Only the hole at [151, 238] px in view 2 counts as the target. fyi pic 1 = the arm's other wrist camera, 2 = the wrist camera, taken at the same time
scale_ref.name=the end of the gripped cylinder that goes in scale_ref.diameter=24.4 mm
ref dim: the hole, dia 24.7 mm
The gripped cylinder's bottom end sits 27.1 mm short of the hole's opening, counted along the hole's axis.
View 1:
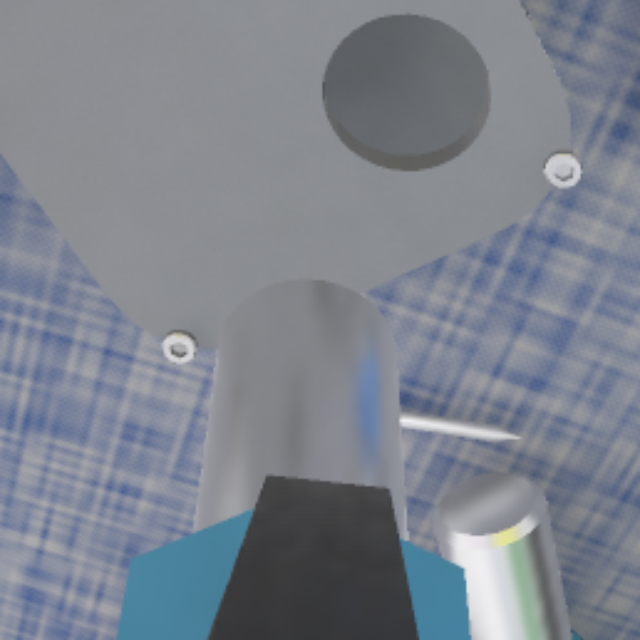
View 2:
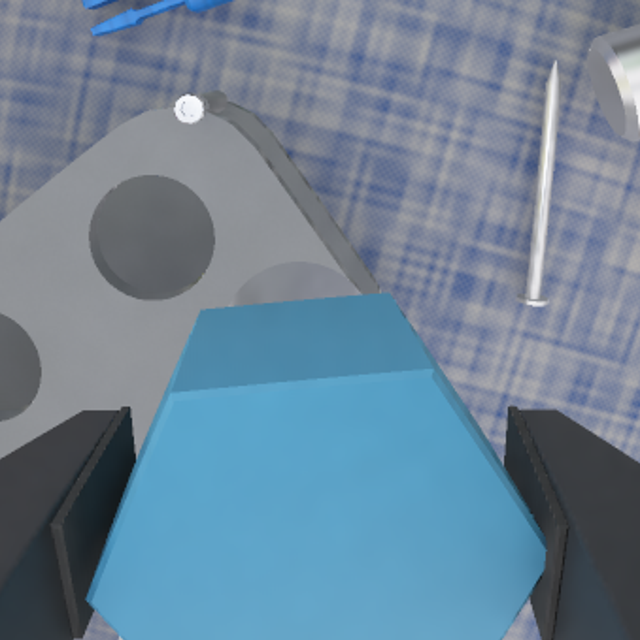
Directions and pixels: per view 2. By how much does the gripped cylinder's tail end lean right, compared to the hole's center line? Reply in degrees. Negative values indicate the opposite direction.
4
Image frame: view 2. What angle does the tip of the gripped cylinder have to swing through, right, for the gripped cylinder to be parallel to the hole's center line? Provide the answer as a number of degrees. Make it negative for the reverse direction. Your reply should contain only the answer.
4
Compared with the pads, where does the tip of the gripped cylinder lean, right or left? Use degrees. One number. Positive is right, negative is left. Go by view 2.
-5
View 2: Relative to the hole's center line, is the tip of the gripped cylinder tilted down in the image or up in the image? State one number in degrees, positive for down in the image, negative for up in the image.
2
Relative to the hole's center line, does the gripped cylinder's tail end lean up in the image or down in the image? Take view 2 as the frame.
Up
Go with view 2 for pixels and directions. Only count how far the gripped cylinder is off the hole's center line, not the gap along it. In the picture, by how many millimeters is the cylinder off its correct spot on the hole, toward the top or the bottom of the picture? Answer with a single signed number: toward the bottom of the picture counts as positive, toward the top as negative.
+11.3 mm
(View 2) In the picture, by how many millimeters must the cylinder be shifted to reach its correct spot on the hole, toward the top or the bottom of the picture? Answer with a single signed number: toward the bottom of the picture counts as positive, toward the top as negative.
-11.3 mm
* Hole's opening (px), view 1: (406, 94)
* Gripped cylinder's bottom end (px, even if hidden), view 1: (307, 347)
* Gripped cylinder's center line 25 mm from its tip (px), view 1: (303, 463)
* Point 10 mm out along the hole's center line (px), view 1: (408, 116)
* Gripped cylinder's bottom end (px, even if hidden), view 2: (297, 333)
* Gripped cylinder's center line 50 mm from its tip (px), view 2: (308, 445)
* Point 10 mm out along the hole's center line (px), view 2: (140, 249)
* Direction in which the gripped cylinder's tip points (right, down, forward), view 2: [-0.08, -0.37, 0.92]
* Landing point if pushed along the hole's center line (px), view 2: (304, 292)
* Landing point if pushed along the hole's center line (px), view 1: (316, 260)
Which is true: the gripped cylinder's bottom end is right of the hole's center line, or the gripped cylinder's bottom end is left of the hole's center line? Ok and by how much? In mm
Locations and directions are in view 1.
Left, 12.9 mm
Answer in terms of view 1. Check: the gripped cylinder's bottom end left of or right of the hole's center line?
Left
